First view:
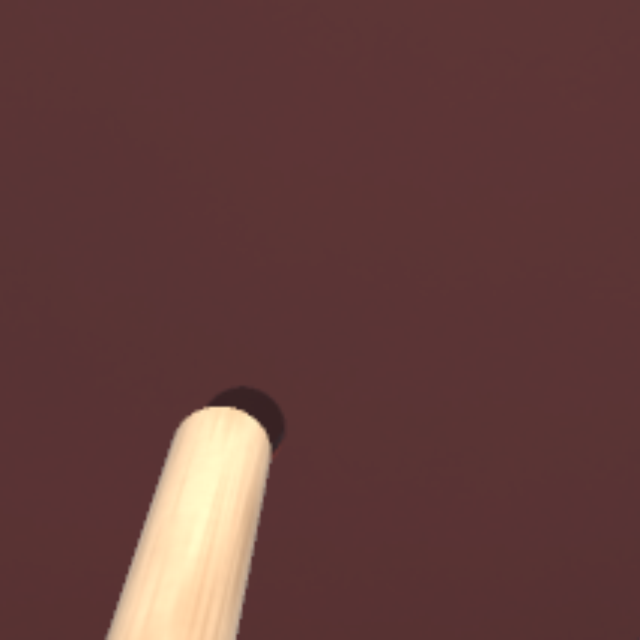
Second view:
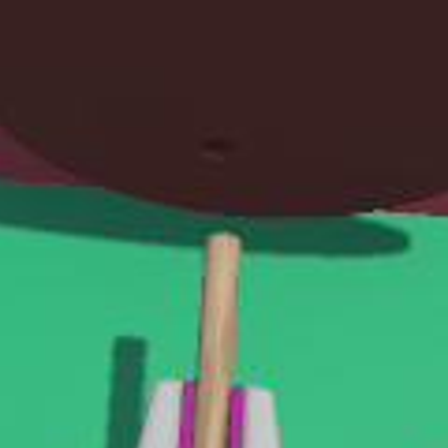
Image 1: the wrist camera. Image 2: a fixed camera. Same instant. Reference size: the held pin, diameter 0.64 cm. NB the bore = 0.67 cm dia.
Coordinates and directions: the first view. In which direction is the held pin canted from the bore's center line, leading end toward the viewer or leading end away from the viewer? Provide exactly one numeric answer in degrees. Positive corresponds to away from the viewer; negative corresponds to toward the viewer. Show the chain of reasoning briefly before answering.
If it were straight, the held pin would be seen about 28° from end-on
It's seen about 32° from end-on
Its back end leans 32 - 28 = 4° away from the viewer, so its leading end points toward the viewer
Answer: -4
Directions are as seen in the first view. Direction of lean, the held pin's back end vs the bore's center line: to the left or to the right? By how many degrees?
Right, 1 degree
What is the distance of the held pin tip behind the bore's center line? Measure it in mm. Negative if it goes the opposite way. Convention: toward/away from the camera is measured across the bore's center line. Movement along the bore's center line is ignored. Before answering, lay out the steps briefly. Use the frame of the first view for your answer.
The first view: leading end at [222, 447], bore at [242, 428]
The second view: leading end at [223, 238], bore at [216, 149]
Let g be the gap along the axis, d the offset away from the first view's camera, and s the offset to the right in the first view
s ≈ -1.0 mm
In the first view it looks 1.4 mm out along the axis: 0.45 g + 0.89 d + 0.01 s = 1.4
In the second view it looks 15.5 mm out along the axis: 0.87 g + 0.46 d + 0.16 s = 15.5
Solving: g = 23.4 mm, d = -10.3 mm
Answer: -10.3
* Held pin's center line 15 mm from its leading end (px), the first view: [181, 604]
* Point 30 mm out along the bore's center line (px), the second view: [206, 296]
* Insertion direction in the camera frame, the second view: [0.06, -0.80, 0.59]
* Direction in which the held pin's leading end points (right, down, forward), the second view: [0.06, -0.85, 0.53]
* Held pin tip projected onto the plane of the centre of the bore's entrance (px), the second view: [231, 123]
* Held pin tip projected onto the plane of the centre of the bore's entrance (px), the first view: [265, 310]
